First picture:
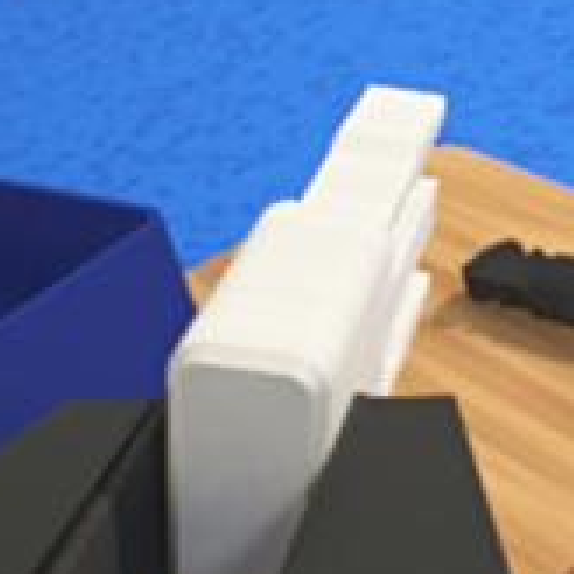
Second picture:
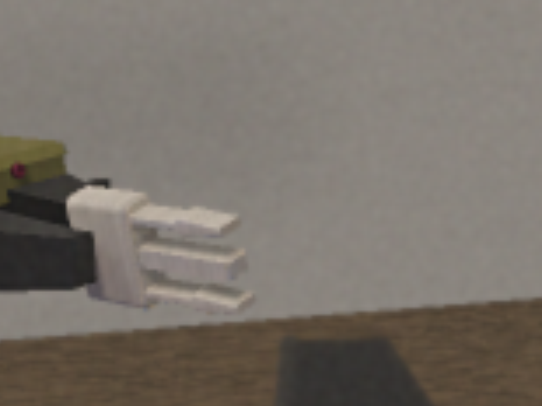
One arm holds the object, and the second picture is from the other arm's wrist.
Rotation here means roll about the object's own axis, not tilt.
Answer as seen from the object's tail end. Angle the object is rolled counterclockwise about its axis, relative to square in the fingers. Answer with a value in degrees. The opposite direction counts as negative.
-10.8

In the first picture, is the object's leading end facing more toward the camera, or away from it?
Away

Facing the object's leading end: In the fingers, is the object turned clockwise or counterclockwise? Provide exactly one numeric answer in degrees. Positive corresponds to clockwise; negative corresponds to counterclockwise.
-10.8

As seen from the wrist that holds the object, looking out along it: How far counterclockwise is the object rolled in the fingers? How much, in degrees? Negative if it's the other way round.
-10.8

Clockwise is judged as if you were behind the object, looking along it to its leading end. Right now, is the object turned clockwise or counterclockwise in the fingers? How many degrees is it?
10.8° clockwise
